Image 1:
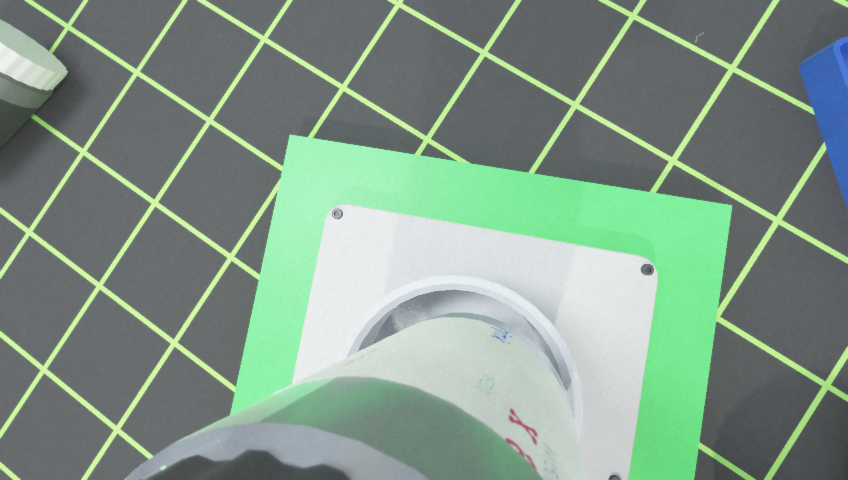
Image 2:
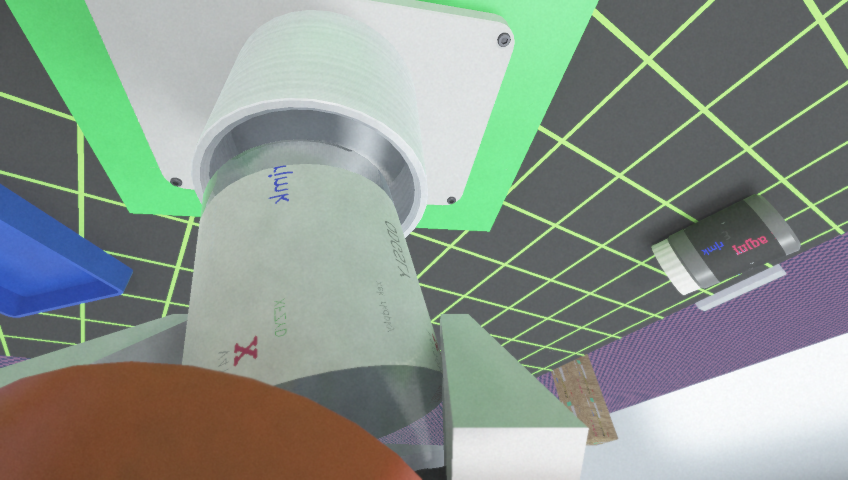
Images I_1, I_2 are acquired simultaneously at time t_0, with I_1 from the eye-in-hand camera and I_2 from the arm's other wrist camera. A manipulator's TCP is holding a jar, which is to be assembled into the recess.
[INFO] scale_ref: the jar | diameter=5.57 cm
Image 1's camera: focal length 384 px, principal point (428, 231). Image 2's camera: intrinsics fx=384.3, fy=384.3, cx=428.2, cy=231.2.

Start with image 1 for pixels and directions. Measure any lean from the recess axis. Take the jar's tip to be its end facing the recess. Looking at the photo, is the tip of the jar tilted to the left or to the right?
To the right.
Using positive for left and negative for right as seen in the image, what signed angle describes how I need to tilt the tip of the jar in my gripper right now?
11°
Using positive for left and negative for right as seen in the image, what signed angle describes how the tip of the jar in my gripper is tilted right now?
-11°
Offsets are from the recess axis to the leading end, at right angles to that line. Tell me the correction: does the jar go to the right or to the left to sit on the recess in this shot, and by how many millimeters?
To the left, 3.6 millimeters
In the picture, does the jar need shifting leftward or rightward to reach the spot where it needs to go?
It needs shifting leftward.
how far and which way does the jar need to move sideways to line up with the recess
3.6 mm left
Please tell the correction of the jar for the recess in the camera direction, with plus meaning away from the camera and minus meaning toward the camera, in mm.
-1.0 mm
